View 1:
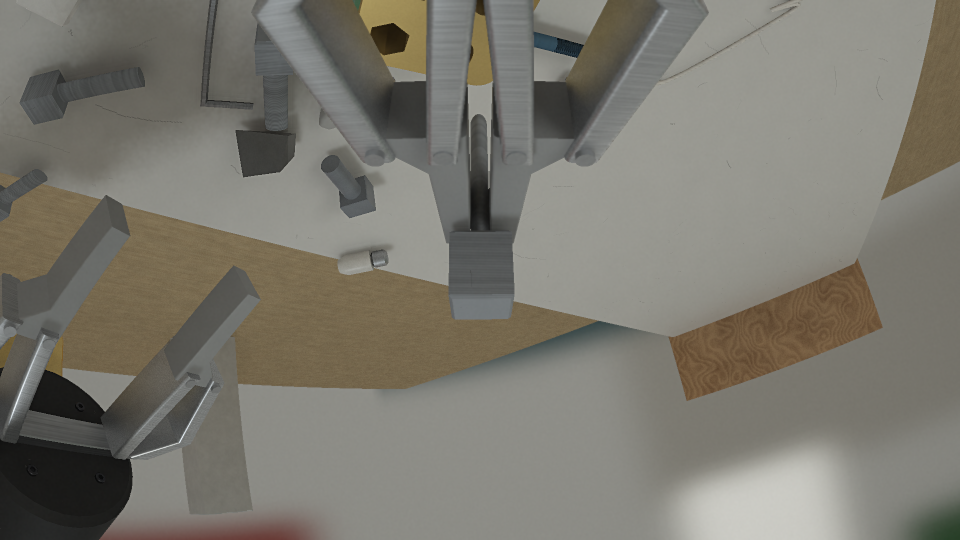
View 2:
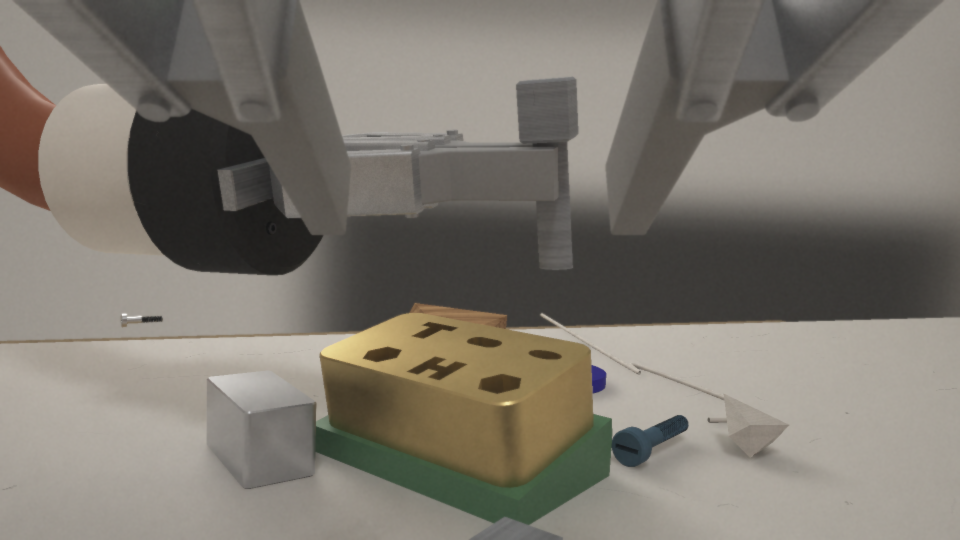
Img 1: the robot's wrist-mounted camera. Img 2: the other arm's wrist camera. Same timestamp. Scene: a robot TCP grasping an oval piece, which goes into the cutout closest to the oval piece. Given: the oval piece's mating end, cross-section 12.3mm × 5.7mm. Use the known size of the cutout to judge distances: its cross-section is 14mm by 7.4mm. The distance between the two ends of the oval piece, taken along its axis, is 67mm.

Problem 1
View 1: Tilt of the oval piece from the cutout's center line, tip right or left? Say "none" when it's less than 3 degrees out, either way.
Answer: none
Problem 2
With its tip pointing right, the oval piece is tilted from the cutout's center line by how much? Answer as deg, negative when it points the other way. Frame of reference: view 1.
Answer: 0.0
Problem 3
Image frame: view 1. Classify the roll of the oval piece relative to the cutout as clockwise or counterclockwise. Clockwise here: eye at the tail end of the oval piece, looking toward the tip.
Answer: counterclockwise
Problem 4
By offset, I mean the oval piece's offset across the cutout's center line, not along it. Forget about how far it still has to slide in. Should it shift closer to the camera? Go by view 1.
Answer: Yes
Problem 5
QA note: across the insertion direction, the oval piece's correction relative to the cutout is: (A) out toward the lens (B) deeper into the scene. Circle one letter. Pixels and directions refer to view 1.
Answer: A
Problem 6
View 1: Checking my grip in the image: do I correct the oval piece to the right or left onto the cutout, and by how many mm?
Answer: Left, 5.8 mm
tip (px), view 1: (478, 126)
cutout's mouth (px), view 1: (462, 56)
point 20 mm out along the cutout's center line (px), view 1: (461, 92)
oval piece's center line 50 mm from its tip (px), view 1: (480, 256)
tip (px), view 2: (556, 267)
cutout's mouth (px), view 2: (544, 354)
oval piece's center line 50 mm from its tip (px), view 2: (549, 128)
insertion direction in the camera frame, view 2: [0.08, 0.96, 0.27]
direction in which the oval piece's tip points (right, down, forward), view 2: [0.08, 0.96, 0.27]
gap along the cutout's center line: 3.20 cm
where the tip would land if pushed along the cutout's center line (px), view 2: (560, 349)
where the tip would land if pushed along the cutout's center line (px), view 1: (477, 65)
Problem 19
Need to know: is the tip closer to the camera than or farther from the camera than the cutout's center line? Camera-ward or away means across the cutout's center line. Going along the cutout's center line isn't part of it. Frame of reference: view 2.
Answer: farther
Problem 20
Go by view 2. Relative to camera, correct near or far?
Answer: Near
